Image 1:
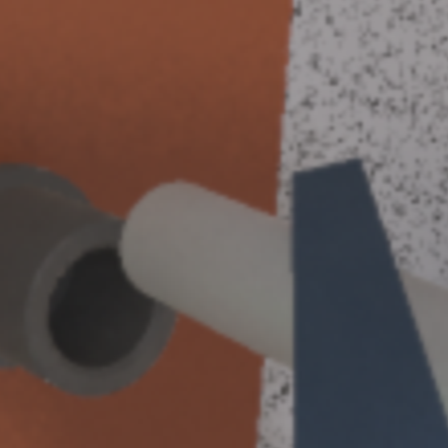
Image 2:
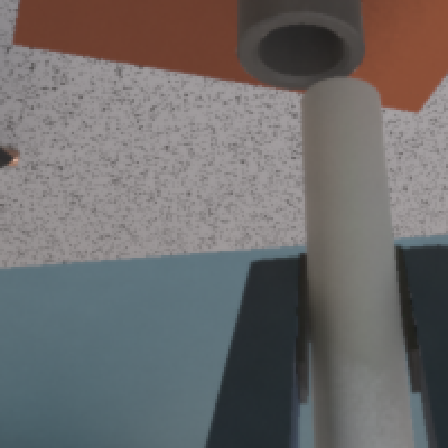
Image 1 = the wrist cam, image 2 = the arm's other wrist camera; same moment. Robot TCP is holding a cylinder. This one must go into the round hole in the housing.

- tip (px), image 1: [172, 240]
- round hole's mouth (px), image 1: [106, 310]
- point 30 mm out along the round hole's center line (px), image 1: [288, 394]
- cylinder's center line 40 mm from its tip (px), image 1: [423, 357]
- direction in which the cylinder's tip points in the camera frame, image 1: [-0.50, -0.26, 0.82]
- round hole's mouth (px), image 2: [301, 54]
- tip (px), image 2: [340, 102]
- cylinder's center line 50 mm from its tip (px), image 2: [362, 427]
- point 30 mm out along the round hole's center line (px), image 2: [309, 239]
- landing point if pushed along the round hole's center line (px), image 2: [339, 83]
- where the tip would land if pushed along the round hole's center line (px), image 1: [153, 232]
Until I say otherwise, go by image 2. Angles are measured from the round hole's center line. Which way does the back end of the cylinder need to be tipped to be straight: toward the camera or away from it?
The back end needs to be tipped away from the camera.
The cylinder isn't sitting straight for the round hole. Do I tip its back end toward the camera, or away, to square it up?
Away
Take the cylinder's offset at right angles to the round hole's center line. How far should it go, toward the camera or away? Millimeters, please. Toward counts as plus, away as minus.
+7.4 mm
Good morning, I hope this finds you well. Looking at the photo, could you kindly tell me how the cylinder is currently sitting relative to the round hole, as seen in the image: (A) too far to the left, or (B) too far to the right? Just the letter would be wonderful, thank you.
B
